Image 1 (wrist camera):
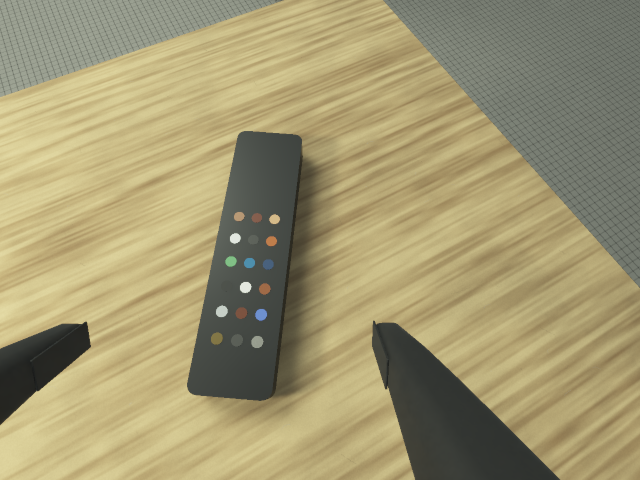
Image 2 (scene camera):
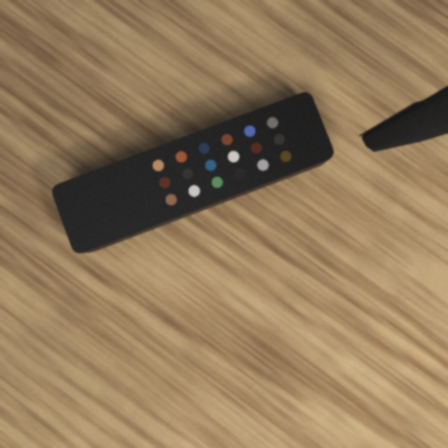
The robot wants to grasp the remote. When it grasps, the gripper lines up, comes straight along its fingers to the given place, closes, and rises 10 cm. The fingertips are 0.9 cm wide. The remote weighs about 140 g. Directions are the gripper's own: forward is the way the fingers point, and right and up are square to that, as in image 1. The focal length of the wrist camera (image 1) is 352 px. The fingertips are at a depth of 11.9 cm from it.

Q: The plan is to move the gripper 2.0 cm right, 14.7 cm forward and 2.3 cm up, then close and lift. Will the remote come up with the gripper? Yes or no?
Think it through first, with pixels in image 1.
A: Open fingertips: (238, 207) and (369, 208)
Their height above the table: 0.5 cm
Way in: a finger hits the remote at (232, 218).
Answer: No

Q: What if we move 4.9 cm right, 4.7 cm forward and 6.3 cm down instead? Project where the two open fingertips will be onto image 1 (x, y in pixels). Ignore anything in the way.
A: (262, 402) and (448, 401)

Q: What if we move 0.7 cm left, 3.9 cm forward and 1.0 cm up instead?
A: (124, 269) and (342, 269)

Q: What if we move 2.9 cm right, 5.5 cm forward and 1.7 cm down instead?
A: (221, 312) and (410, 311)

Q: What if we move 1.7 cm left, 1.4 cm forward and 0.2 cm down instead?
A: (67, 321) and (321, 321)
